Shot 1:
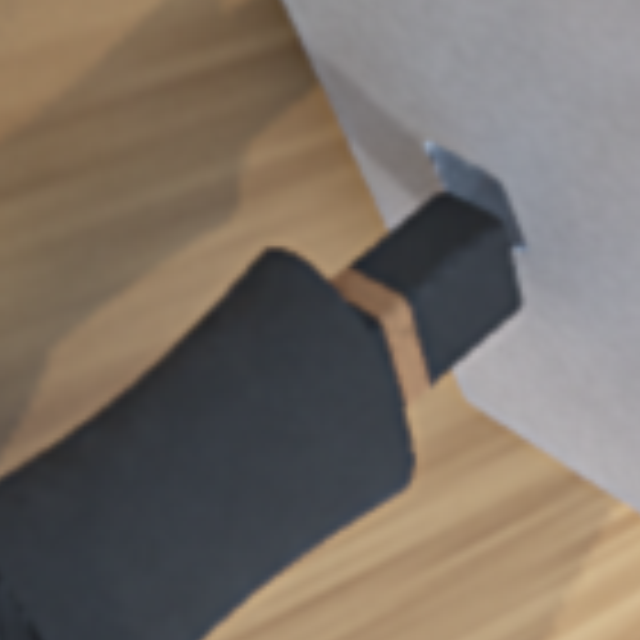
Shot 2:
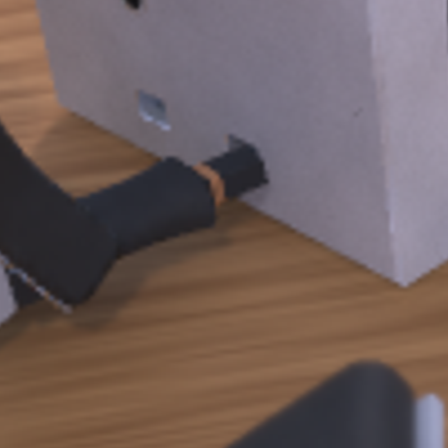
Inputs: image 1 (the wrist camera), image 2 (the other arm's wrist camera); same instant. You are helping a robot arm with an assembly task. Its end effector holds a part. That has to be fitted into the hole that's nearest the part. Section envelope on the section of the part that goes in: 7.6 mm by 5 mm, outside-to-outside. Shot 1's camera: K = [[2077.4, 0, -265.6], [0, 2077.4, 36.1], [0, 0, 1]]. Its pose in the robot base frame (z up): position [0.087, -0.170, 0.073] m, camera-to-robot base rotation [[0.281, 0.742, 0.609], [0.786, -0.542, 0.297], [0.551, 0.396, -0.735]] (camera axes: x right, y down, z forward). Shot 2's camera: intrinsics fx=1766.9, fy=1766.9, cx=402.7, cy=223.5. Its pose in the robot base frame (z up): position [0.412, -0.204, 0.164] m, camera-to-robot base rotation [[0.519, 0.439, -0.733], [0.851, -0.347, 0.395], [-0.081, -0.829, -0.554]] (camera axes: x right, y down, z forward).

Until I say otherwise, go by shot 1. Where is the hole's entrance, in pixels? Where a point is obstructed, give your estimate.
(476, 197)
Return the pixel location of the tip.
(482, 248)
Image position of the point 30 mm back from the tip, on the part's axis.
(99, 569)
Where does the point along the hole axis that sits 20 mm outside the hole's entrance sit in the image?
(242, 453)
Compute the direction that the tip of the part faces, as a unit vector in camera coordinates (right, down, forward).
[0.79, -0.55, 0.27]
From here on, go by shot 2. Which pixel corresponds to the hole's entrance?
(243, 154)
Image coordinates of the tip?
(255, 164)
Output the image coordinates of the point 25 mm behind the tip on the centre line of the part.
(118, 220)
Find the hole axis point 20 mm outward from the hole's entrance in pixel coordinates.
(148, 206)
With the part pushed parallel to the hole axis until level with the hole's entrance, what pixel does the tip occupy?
(260, 162)
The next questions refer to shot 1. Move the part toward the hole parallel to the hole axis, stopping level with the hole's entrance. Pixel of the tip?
(492, 236)
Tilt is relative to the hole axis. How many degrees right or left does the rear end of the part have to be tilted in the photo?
7° right.
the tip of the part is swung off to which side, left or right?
right
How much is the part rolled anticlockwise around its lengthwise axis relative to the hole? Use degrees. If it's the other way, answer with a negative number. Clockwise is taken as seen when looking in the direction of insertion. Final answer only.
7
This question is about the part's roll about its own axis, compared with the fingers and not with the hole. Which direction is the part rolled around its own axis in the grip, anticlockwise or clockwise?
Clockwise
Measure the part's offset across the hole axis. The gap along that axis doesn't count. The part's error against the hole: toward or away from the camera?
Away
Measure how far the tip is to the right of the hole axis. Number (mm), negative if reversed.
2
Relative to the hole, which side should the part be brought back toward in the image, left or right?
Left
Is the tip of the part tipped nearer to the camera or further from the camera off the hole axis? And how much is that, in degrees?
Further, 10°
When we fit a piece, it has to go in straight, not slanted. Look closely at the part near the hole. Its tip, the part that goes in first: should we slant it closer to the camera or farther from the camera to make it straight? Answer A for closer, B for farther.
A
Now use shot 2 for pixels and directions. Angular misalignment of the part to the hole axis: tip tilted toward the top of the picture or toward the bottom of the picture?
Down
